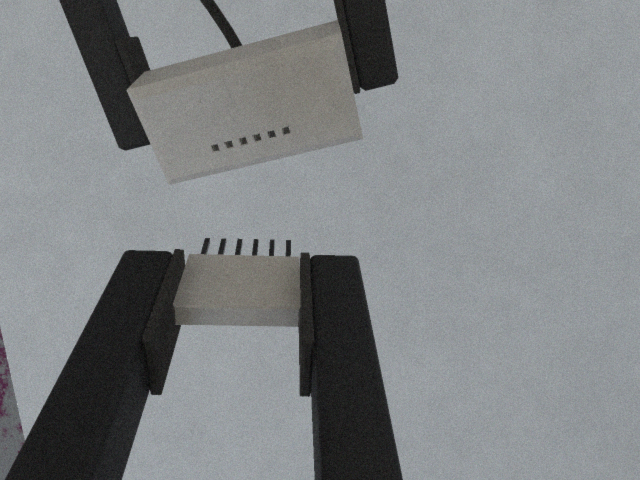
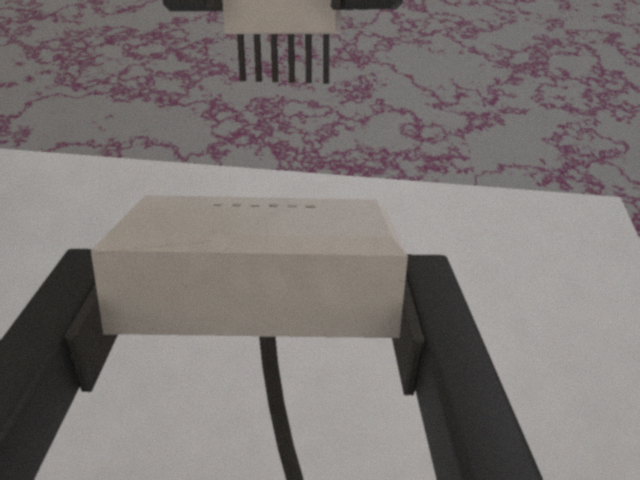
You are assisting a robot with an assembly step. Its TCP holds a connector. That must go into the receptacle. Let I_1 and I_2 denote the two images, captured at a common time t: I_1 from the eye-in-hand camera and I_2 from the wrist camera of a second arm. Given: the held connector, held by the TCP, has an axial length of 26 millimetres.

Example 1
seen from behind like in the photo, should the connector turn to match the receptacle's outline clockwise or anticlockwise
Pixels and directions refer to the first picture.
anticlockwise
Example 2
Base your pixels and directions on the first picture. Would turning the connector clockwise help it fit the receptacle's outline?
No.
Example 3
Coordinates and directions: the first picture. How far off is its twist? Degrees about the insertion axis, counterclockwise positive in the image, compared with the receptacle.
-17
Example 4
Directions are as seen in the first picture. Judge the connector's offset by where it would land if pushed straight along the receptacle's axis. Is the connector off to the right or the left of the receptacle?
It's off to the right.
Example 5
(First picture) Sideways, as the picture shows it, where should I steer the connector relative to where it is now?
Further left
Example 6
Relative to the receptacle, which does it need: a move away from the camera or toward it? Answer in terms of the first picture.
toward
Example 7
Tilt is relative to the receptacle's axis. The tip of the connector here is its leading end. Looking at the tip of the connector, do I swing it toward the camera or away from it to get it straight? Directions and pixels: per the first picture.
Toward
